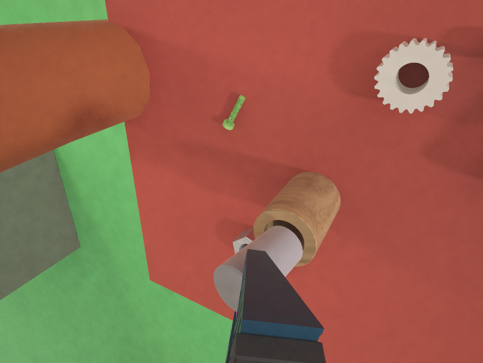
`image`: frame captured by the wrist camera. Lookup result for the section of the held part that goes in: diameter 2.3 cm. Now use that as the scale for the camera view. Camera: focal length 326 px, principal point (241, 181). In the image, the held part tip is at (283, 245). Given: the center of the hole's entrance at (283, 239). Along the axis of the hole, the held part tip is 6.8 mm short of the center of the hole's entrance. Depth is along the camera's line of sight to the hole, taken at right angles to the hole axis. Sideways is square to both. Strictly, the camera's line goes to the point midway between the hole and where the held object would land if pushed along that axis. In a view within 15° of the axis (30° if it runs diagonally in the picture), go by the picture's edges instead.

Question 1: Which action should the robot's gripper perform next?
Tilt the held part's tail end 9° to the right, pivoting on its tip. Shift the held part 0.0018 m to the left and 0.0028 m away from the viewer. Then guide it straight in.

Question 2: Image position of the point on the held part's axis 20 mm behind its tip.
(261, 265)

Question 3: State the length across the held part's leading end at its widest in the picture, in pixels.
44 px

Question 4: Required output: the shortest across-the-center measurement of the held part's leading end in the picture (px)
30 px

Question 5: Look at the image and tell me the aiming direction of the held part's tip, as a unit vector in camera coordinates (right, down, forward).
[0.61, -0.34, 0.71]

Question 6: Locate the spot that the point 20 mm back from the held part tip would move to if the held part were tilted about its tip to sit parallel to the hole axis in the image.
(267, 269)
